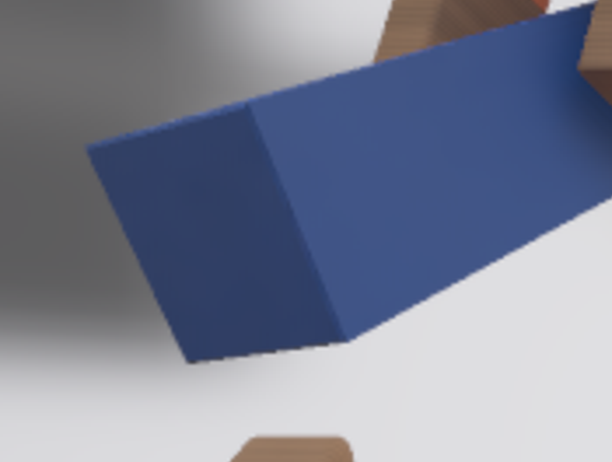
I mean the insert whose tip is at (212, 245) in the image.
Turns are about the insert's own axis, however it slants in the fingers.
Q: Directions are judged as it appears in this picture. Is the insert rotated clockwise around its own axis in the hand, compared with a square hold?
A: no
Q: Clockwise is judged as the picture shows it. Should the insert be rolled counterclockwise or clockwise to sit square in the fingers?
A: clockwise
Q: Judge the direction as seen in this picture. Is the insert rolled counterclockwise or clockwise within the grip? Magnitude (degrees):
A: counterclockwise, 9.1°
